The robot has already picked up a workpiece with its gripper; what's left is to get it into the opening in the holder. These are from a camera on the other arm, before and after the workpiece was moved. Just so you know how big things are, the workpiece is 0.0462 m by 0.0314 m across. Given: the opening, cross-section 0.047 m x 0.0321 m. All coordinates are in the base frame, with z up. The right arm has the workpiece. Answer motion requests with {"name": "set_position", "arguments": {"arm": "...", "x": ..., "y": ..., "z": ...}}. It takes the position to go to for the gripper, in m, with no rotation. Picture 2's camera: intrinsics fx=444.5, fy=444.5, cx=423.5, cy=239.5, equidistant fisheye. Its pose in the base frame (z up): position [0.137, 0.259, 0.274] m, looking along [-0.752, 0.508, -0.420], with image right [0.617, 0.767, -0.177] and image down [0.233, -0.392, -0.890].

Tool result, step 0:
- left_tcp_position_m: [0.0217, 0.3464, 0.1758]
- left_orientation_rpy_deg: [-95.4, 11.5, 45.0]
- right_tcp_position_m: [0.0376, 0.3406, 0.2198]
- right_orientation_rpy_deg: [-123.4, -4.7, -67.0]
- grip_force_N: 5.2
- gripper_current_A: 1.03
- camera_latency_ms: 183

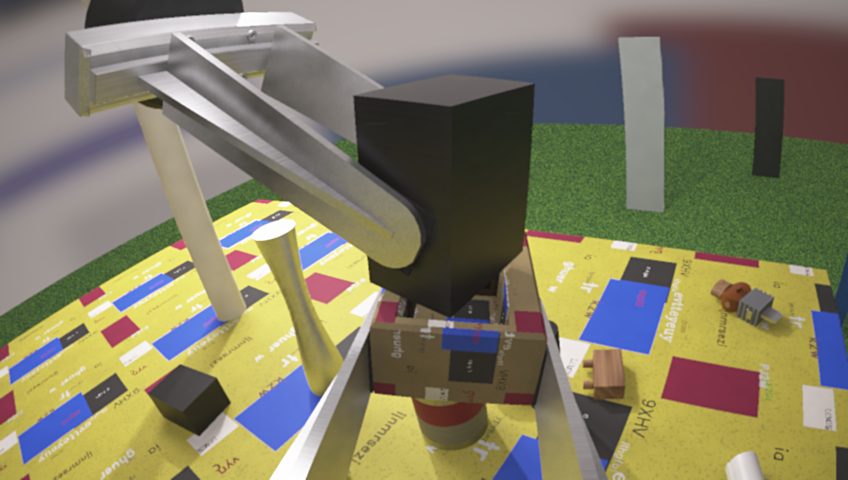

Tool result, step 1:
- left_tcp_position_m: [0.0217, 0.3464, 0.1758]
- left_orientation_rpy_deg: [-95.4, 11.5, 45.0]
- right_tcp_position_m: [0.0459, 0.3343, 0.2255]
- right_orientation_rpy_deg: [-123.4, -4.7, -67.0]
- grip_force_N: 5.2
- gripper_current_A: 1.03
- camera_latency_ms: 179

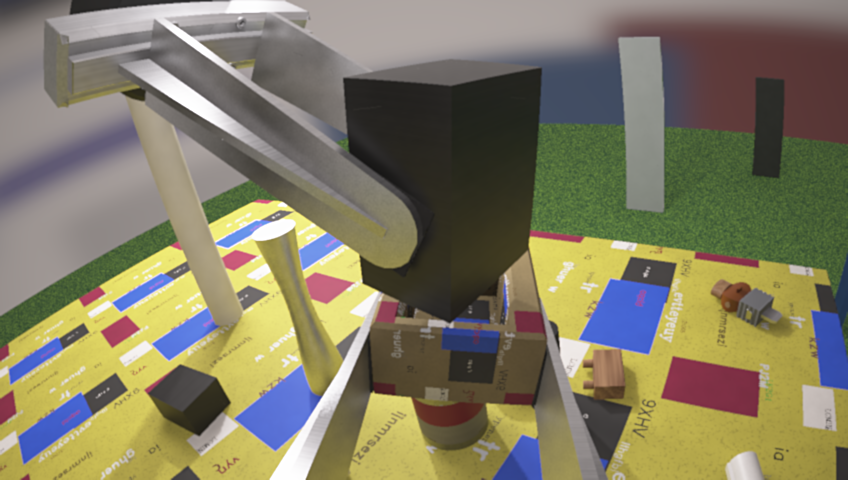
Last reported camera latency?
179 ms
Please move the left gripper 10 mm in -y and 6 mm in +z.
{"name": "set_position", "arguments": {"arm": "left", "x": 0.0217, "y": 0.3364, "z": 0.1818}}
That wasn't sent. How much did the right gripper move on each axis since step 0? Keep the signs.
[0.0083, -0.0063, 0.0057]
